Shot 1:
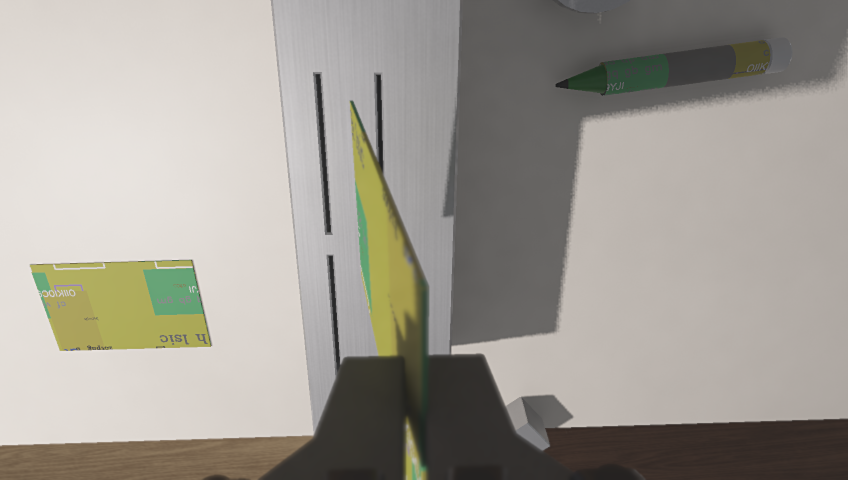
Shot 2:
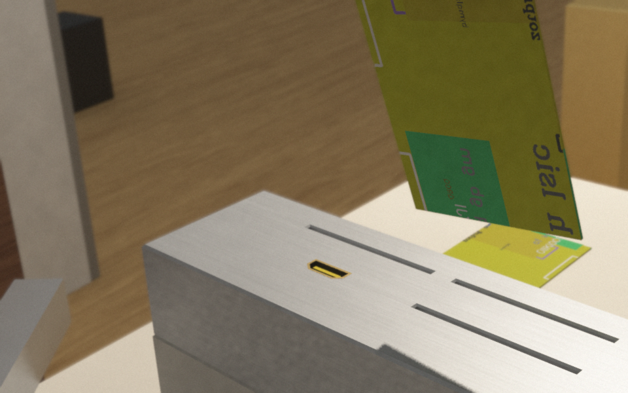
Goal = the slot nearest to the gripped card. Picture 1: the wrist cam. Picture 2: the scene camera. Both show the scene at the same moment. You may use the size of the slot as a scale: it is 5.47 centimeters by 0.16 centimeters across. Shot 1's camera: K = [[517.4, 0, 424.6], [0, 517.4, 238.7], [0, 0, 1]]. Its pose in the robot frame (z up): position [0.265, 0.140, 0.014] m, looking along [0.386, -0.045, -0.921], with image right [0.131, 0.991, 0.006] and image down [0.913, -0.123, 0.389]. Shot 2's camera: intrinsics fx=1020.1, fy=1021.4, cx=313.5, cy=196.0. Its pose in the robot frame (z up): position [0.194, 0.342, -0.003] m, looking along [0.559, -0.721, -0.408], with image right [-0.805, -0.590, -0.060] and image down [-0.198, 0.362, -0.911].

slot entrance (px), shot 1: (380, 158)
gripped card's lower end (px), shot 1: (357, 196)
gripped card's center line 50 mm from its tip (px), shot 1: (385, 298)
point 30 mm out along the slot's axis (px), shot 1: (373, 184)
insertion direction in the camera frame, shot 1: [-0.01, -0.39, 0.92]
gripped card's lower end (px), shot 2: (494, 223)
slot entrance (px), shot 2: (491, 336)
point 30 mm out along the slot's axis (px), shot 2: (492, 240)
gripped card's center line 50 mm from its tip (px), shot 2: (452, 56)
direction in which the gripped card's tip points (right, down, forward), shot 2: [0.29, 0.84, 0.46]
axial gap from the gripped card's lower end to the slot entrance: 33 mm
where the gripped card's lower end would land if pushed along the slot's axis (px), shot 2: (492, 327)
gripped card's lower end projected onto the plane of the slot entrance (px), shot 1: (368, 166)
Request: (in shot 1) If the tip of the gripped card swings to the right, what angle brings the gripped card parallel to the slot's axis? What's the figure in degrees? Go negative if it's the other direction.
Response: 14.0
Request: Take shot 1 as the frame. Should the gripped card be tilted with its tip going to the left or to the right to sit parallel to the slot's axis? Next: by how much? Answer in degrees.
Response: right, 14.0 deg
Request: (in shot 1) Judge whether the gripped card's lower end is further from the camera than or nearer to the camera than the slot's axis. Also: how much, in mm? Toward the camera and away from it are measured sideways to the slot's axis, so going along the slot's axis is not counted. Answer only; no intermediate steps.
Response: further, 4 mm
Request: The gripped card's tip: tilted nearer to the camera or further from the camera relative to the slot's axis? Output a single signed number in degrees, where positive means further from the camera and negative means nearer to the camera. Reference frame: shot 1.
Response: -1.9
